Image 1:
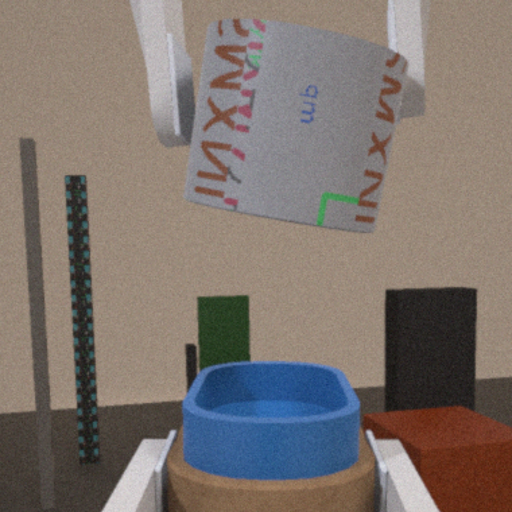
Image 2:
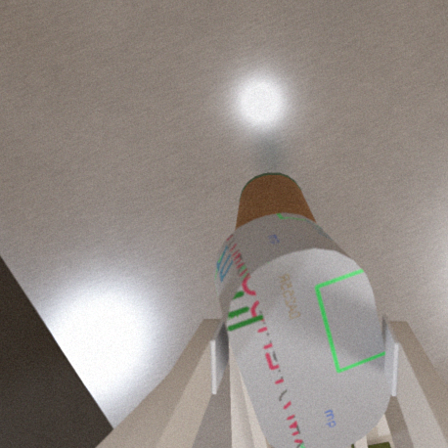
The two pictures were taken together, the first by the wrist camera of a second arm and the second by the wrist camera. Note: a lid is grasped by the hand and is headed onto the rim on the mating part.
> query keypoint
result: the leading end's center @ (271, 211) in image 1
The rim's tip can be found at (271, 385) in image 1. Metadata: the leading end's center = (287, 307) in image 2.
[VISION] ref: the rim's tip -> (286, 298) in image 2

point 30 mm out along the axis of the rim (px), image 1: (272, 230)
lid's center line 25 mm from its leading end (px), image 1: (293, 84)
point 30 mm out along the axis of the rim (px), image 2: (292, 335)
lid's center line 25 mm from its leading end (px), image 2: (310, 351)
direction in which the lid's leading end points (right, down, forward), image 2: [-0.28, -0.33, 0.90]
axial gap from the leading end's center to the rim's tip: 34.0 mm
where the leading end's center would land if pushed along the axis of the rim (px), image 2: (281, 269)
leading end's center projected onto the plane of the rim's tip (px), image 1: (271, 374)
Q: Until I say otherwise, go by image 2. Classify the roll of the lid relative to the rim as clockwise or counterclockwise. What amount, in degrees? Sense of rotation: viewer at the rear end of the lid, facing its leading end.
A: counterclockwise, 6 degrees
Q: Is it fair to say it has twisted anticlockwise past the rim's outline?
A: Yes
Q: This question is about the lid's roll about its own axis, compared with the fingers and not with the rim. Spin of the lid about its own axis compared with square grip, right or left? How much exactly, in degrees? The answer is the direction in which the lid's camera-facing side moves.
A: left, 15 degrees
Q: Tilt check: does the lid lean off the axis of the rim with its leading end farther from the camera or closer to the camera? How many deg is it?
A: closer, 5 degrees
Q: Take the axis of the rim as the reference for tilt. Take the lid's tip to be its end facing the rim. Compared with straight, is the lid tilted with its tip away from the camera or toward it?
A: It's tilted with its tip toward the camera.
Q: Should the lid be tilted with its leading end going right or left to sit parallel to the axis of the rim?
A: right
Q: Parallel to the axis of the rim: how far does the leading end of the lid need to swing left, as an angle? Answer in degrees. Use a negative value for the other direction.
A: -10
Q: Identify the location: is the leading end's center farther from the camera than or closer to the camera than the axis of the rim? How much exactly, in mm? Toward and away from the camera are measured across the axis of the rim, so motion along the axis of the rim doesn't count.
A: closer, 11.6 mm
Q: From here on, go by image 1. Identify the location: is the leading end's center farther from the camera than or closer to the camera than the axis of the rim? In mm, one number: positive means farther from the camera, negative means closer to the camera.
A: 11.6
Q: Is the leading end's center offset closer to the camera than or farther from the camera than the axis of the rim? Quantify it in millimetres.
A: farther, 11.6 mm
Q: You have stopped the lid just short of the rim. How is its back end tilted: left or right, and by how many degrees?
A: Right, 10°
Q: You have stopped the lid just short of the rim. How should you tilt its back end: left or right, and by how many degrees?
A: Left, 10°
